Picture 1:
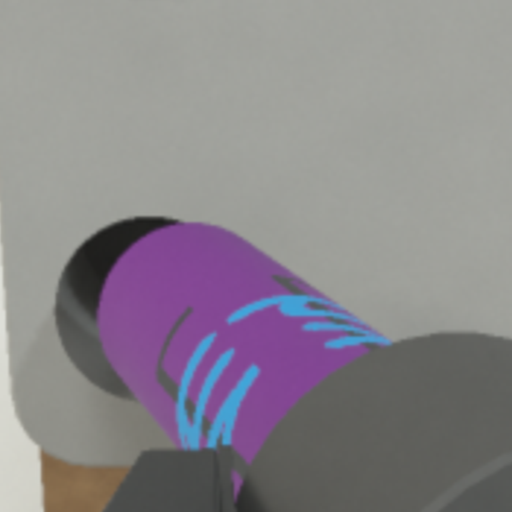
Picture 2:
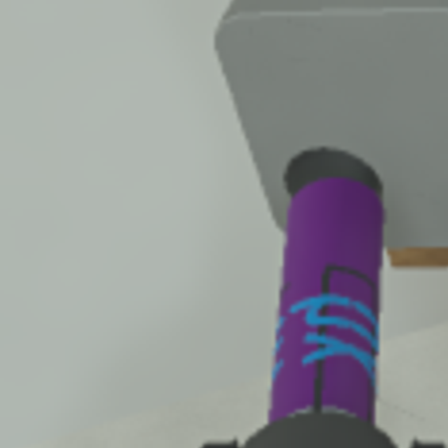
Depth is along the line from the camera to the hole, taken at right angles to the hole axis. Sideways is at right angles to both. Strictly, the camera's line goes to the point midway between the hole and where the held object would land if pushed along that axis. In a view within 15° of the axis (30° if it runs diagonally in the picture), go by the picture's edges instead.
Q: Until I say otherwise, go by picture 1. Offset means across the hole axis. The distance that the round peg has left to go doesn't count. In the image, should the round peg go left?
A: Yes

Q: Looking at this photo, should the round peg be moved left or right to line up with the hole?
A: It should be moved left.

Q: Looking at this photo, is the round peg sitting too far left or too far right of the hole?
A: It's sitting too far right.

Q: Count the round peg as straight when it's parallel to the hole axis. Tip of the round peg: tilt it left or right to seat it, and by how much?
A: Right by 14°

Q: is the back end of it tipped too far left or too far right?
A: right

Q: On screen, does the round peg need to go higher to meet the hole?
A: No

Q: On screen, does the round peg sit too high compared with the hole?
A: Yes
